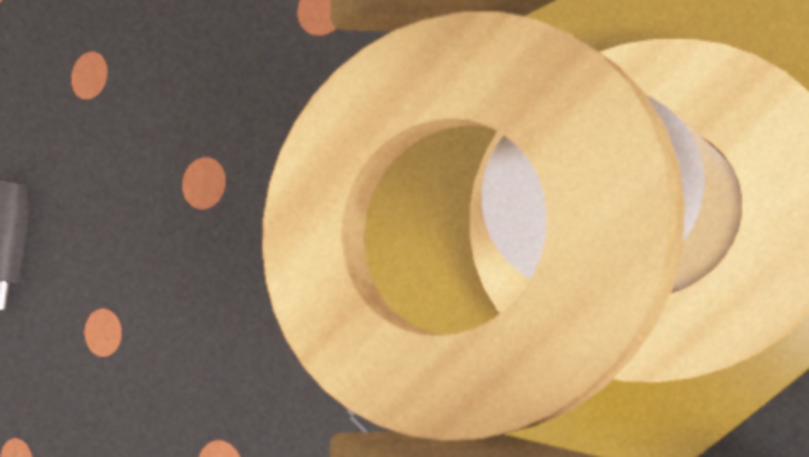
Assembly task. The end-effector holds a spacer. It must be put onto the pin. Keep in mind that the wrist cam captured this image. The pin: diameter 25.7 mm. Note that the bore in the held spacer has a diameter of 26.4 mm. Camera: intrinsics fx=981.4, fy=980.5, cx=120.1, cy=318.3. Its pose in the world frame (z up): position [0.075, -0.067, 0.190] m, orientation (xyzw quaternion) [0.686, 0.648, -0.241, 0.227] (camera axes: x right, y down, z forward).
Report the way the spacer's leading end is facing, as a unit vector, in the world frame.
[0.01, 0.10, -1.00]
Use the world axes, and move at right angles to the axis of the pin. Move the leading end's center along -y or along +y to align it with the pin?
+y
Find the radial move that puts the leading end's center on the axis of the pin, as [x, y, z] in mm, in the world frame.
[-4.4, 13.0, 0.0]
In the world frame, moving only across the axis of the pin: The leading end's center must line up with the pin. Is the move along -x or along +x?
-x
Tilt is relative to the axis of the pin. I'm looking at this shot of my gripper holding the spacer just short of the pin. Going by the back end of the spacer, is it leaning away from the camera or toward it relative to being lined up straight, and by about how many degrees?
Away from the camera, 5.4°
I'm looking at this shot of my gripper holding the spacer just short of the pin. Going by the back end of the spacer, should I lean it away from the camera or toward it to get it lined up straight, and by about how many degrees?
Toward the camera, 5.4°
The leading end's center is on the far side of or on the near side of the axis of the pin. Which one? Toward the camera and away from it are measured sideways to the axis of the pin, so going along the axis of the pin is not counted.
Far side
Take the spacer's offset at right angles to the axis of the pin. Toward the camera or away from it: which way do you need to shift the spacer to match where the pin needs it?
Toward
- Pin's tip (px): (585, 189)
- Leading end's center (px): (456, 231)
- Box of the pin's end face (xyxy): [482, 85, 702, 291]
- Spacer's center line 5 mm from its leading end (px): (438, 228)
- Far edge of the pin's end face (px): (487, 164)
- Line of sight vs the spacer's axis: 25.9 deg
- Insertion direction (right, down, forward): [0.62, 0.00, 0.78]
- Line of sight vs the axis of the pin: 14.9 deg
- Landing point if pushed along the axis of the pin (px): (482, 236)
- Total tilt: 5.6 deg
